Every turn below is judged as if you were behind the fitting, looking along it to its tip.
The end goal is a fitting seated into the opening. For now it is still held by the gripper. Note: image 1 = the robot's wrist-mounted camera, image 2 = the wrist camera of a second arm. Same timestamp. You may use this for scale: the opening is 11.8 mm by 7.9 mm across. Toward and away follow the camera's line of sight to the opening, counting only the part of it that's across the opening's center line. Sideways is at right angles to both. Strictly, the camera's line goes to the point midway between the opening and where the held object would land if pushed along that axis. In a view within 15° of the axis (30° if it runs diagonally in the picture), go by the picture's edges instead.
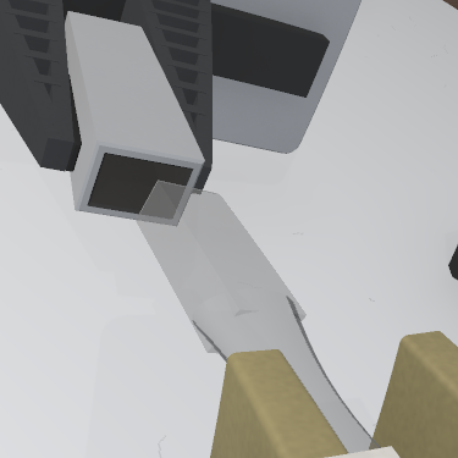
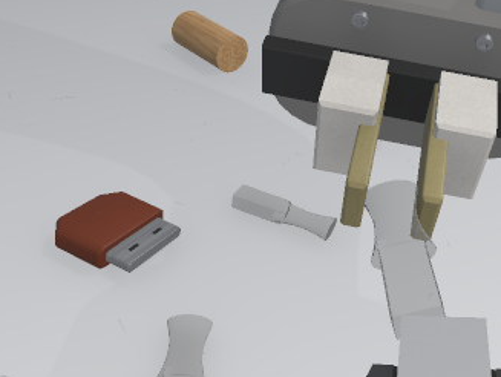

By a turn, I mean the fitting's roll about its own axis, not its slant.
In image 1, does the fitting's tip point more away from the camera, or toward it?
away

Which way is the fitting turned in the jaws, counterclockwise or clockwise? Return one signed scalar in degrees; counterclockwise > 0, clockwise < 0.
-21.6

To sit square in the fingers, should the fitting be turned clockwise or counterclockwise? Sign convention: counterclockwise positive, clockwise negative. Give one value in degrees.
21.6
